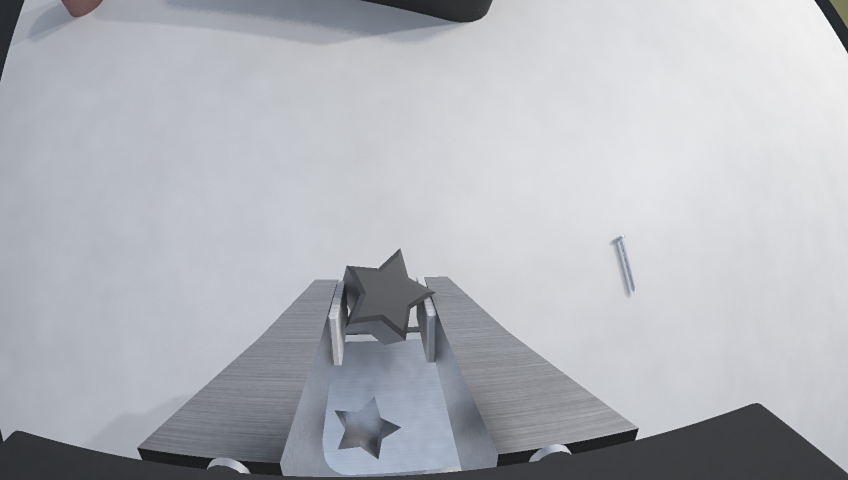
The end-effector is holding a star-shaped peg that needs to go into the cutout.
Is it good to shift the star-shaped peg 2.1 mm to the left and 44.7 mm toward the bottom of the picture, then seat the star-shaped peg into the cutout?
No. Swing the star-shaped peg's rear end 4.6° to the left and 9.3° toward the bottom of the picture, pivoting on its tip. Then make that move, and guide it straight in.
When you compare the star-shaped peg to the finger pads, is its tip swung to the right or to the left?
Left
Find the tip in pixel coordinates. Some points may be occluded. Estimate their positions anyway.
(370, 311)
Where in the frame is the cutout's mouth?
(365, 429)
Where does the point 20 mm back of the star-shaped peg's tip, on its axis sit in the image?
(378, 303)
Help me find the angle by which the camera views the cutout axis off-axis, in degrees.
18.9
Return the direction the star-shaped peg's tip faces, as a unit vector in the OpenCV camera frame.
[-0.23, 0.28, 0.93]
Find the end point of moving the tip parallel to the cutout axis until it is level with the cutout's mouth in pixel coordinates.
(369, 309)
